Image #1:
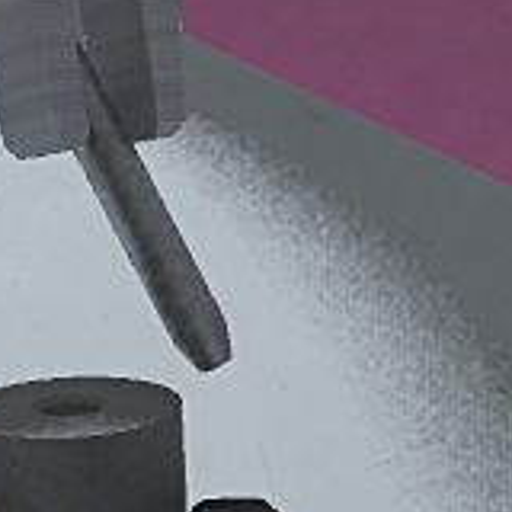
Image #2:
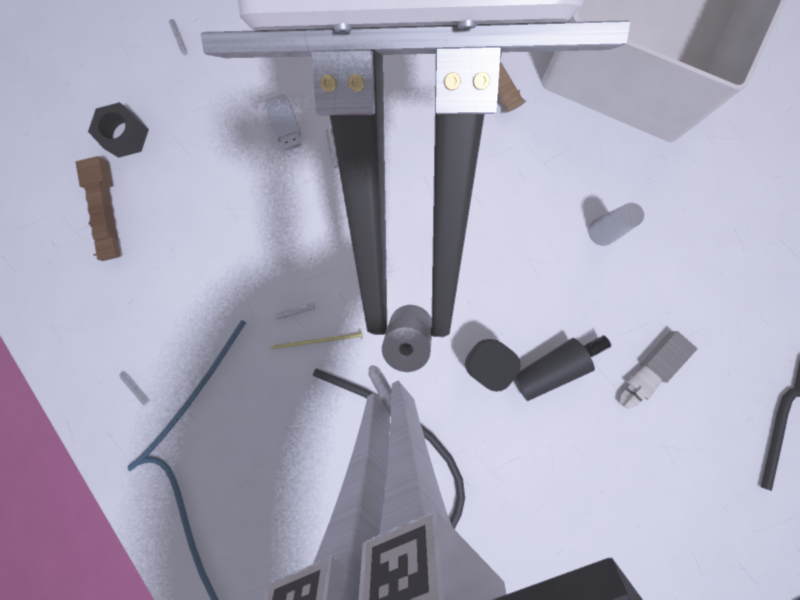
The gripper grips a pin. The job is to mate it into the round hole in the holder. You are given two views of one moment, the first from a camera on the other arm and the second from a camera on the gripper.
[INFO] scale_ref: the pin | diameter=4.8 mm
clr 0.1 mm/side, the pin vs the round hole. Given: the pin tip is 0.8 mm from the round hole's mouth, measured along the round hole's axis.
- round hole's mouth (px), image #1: [69, 405]
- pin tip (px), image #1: [216, 364]
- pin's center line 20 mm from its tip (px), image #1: [105, 152]
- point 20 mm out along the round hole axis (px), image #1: [55, 154]
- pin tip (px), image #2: [372, 368]
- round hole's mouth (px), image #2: [406, 350]
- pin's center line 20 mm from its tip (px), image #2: [389, 398]
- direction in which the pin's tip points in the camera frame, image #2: [-0.32, -0.35, 0.88]
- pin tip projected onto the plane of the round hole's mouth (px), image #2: [372, 367]
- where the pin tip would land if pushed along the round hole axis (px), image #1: [216, 373]

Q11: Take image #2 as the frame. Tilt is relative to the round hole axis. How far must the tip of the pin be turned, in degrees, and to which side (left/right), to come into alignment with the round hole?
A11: 24 degrees, right

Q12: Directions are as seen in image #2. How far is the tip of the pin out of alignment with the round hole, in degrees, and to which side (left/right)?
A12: 24 degrees, left

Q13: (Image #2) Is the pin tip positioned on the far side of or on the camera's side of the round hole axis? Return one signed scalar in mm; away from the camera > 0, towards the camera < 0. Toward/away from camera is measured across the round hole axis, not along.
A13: 10.3

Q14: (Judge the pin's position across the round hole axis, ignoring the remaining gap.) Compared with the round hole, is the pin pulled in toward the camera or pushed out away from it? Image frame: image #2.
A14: Pushed out

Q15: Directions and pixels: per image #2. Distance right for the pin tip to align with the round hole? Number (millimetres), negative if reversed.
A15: 10.0

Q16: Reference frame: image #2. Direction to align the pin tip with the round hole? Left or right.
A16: right
